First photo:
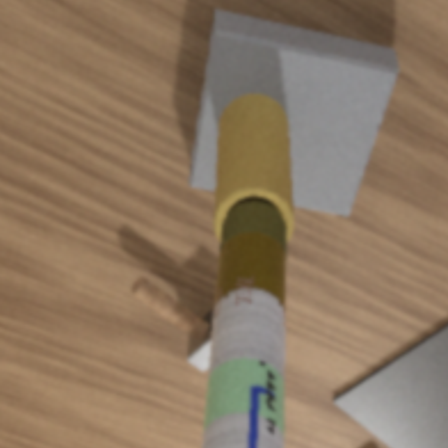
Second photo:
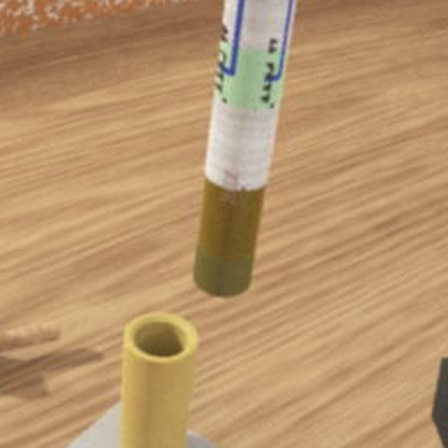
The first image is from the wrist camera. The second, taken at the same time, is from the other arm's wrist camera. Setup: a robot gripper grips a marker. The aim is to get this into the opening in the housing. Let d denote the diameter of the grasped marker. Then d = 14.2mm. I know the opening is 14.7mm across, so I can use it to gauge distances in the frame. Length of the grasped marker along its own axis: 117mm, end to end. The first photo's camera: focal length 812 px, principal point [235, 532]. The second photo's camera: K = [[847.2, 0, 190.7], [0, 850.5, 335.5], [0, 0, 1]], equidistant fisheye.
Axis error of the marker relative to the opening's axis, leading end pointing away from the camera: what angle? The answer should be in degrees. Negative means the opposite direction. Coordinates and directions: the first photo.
0

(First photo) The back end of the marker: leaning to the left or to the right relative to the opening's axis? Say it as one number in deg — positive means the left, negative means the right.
2

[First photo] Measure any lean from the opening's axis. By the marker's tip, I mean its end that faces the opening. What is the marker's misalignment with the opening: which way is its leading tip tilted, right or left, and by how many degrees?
Right, 2 degrees

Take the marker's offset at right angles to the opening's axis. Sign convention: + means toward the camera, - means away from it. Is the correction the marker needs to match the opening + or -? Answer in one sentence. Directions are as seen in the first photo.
The correction is -.

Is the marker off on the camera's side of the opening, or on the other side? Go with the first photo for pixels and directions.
the camera's side
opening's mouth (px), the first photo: [254, 225]
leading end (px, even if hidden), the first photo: [254, 228]
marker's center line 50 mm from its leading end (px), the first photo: [245, 391]
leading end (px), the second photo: [221, 282]
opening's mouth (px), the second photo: [161, 336]
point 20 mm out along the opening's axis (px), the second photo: [166, 275]
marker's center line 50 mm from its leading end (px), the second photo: [248, 92]
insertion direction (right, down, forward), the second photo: [-0.09, 0.75, 0.65]
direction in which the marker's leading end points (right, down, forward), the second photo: [-0.10, 0.77, 0.63]
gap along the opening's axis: 23.2 mm
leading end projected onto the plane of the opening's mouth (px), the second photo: [211, 353]
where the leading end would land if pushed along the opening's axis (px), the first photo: [253, 170]

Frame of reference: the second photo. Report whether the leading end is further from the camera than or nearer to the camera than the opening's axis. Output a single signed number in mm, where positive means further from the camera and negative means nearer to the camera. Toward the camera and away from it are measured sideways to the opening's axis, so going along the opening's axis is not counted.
-4.7

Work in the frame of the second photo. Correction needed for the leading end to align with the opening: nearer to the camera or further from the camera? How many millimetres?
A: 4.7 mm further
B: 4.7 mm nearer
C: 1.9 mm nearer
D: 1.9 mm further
A
